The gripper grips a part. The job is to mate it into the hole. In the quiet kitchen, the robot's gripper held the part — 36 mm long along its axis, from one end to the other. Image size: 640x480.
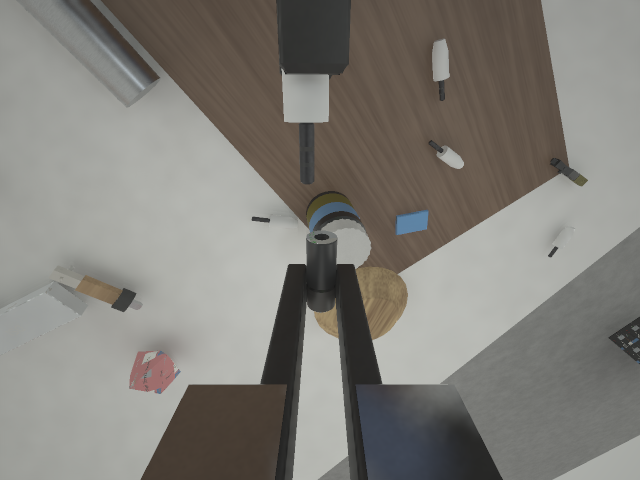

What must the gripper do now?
Move the part 4 mm right and 5 mm to the far side. Then slide it straight in.

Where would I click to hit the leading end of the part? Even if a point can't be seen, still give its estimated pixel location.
(307, 183)

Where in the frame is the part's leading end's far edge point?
(307, 182)

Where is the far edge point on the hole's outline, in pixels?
(321, 233)

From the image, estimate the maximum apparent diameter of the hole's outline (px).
15 px

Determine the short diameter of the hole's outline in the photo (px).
7 px

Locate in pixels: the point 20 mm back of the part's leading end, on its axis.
(305, 91)

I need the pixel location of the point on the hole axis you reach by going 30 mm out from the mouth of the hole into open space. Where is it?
(323, 123)

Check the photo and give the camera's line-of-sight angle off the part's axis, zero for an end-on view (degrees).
76.3 degrees

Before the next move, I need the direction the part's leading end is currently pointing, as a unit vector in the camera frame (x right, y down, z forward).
[0.00, 0.91, 0.41]

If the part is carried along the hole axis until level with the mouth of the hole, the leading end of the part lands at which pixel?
(308, 244)

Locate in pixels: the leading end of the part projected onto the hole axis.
(322, 178)

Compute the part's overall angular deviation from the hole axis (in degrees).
1.9 degrees
